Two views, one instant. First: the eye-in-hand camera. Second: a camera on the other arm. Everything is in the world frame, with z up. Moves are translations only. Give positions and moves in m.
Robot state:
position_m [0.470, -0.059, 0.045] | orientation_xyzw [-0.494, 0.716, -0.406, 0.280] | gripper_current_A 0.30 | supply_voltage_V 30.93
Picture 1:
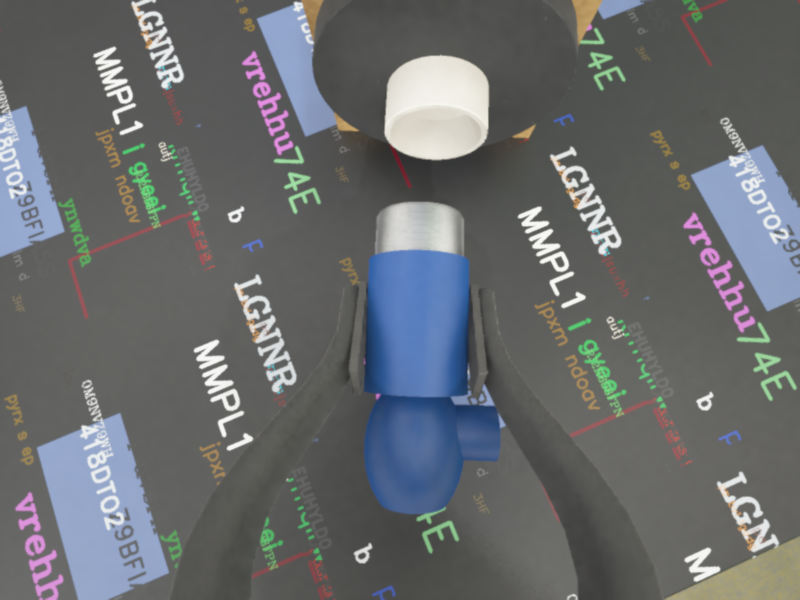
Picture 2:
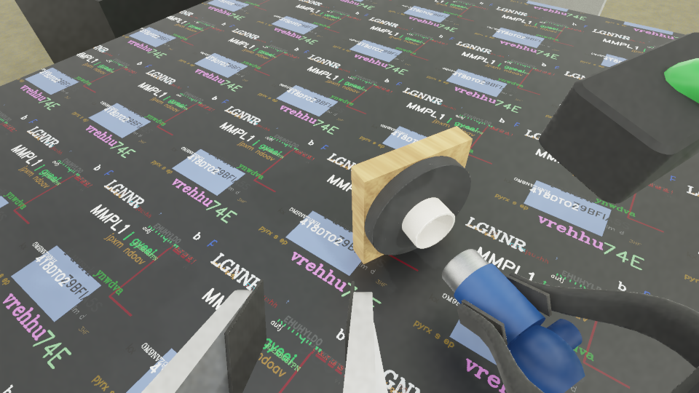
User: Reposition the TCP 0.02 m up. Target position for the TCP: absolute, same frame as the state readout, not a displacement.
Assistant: [0.470, -0.059, 0.065]

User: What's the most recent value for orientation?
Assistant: [-0.494, 0.716, -0.406, 0.280]
